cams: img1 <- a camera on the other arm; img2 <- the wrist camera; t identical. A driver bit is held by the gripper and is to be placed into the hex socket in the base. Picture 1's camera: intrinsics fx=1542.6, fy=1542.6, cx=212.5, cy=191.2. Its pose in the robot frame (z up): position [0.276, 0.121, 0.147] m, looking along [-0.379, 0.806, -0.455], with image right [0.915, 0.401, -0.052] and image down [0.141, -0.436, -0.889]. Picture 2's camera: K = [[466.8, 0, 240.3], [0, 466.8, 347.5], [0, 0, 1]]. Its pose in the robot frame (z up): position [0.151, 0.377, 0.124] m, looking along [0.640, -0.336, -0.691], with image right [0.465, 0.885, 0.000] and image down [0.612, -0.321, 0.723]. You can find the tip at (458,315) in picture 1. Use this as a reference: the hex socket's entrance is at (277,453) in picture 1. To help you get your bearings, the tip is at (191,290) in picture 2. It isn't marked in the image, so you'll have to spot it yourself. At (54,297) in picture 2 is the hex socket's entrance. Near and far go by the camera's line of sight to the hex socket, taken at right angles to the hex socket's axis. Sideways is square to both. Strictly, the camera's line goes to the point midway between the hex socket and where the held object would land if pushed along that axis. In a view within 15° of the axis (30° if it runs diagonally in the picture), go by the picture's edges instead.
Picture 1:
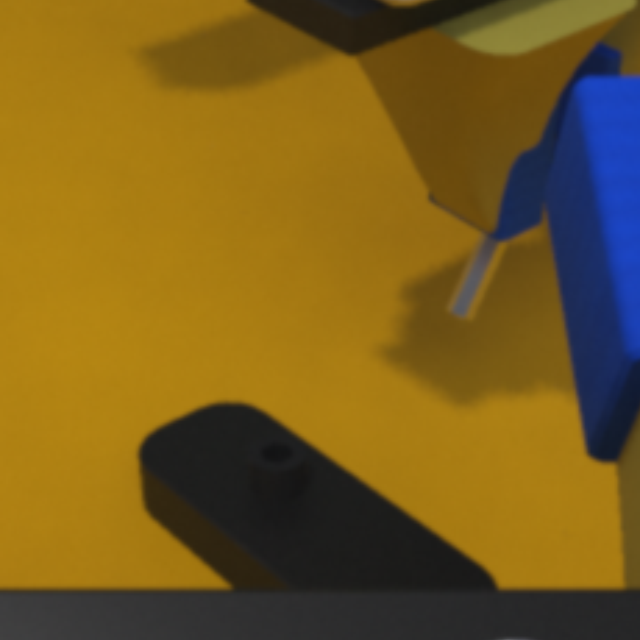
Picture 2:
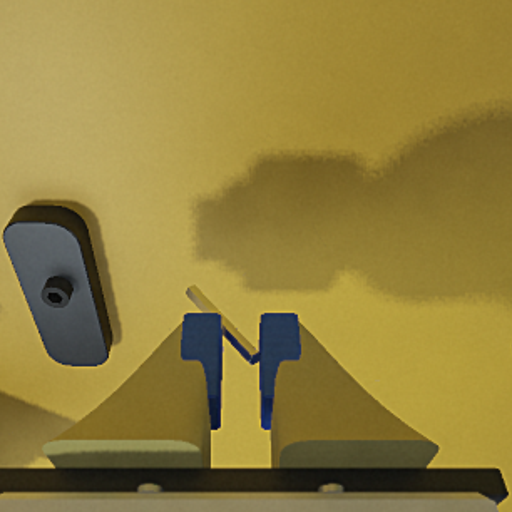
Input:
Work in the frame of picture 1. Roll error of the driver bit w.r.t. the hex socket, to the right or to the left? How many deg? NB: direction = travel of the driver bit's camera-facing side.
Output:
Unclear from this view: probably between 4° left and 31° right. I'd look again from closer, or from another side.
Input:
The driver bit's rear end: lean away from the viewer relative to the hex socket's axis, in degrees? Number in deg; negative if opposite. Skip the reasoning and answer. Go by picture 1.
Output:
+25
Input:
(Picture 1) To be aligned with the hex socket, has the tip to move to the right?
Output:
No
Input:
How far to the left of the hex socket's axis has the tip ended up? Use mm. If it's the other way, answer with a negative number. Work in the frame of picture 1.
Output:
-27.0
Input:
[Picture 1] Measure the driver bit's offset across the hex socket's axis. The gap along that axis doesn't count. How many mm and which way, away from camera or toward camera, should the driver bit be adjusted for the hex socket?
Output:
32.7 mm toward the camera.
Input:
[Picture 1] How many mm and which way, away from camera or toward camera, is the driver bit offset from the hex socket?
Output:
32.7 mm away from the camera.
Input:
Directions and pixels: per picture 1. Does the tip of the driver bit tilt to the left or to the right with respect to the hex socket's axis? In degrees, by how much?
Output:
Left, 25°
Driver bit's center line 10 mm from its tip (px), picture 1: (485,258)
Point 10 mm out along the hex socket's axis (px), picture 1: (274,394)
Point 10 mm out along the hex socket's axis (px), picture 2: (45,320)
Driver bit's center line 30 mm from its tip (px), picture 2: (249,353)
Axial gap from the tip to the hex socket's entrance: 2.5 mm
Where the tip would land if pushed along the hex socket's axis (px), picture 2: (191,285)
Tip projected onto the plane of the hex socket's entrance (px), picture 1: (458,329)
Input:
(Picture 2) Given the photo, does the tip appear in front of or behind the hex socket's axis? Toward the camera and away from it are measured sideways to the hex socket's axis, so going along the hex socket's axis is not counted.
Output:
In front
